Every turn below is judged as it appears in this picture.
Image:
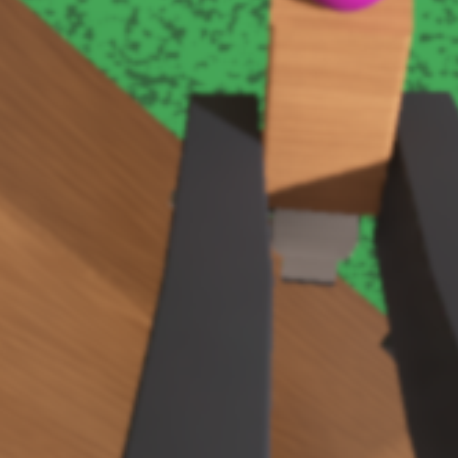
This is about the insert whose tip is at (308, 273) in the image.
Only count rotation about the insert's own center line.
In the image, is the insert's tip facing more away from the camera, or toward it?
away

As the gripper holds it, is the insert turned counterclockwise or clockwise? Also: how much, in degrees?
clockwise, 6.7°
